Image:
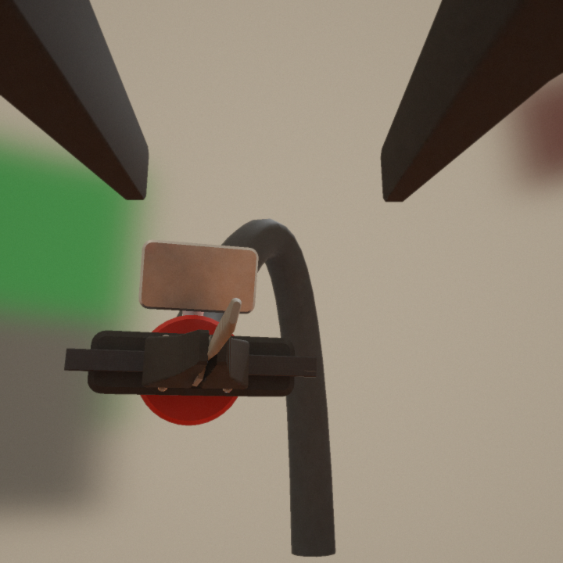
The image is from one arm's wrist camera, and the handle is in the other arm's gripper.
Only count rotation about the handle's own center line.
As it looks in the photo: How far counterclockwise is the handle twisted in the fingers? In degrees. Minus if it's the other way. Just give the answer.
-13
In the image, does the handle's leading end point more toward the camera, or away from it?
Toward
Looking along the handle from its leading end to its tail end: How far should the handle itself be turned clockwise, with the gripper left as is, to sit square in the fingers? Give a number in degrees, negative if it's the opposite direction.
-13
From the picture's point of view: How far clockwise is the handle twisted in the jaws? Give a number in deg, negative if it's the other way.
13
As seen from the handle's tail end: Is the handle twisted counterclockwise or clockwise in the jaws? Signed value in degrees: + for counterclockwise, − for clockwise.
13
